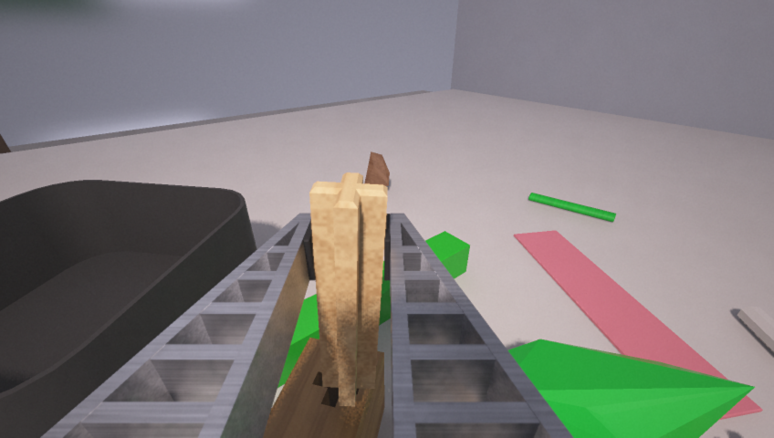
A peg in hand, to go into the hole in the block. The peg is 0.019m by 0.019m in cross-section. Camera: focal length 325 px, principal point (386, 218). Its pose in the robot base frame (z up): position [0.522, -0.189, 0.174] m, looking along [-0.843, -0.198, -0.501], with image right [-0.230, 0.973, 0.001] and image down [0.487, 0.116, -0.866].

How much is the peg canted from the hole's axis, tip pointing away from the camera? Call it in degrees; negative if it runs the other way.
+1
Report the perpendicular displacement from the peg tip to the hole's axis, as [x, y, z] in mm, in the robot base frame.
[-4.8, -7.7, 0.0]
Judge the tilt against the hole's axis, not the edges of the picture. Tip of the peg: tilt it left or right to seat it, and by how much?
Right by 3°
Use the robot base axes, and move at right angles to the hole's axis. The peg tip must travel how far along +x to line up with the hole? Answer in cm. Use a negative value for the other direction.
-0.48
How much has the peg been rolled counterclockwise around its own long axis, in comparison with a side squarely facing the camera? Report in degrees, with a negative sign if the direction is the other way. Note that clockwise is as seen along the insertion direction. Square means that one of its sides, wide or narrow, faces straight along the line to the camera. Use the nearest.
-6
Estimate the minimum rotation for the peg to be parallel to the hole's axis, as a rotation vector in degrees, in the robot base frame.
[3, 0, 0]
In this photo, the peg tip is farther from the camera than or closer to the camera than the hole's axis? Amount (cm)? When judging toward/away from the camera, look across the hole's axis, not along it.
closer, 0.76 cm
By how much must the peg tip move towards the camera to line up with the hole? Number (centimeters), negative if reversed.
-0.76
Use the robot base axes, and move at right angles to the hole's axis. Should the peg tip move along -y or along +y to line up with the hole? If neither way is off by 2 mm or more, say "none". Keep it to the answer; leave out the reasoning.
-y
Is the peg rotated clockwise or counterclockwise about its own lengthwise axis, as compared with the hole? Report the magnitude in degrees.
counterclockwise, 13°
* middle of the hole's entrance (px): (336, 382)
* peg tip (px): (349, 382)
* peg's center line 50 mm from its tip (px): (349, 281)
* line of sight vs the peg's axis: 33°
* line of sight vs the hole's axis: 34°
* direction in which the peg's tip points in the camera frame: [-0.06, 0.86, 0.51]
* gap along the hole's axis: 1.00 cm
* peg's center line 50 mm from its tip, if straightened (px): (340, 280)
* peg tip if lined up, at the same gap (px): (335, 367)
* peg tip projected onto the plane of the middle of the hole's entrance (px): (351, 398)
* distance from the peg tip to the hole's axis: 0.90 cm
